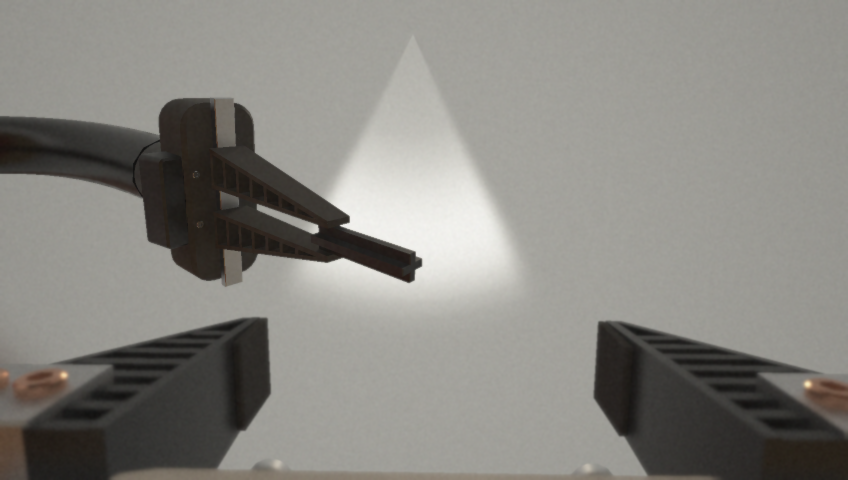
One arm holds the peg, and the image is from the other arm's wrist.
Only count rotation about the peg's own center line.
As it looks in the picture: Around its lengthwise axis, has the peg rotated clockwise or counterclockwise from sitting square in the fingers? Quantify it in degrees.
Counterclockwise, 4 degrees
